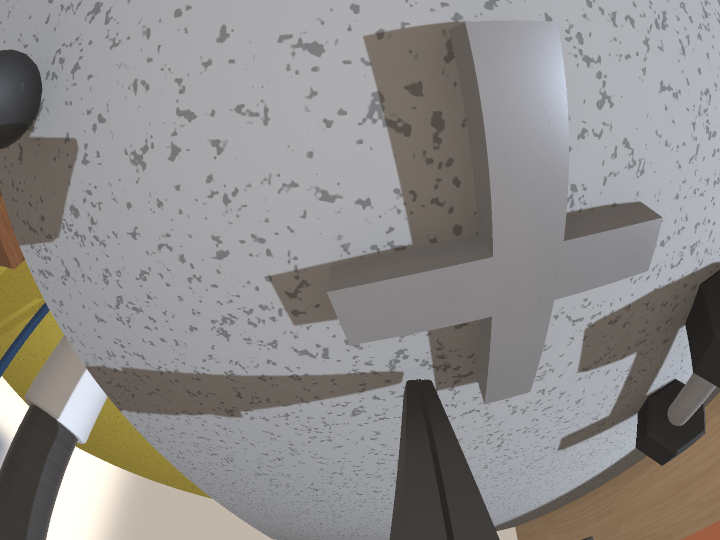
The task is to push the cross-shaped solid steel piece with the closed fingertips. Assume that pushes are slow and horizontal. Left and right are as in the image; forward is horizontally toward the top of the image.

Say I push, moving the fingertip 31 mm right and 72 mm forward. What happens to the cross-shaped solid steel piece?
It slides along with almost no turn.
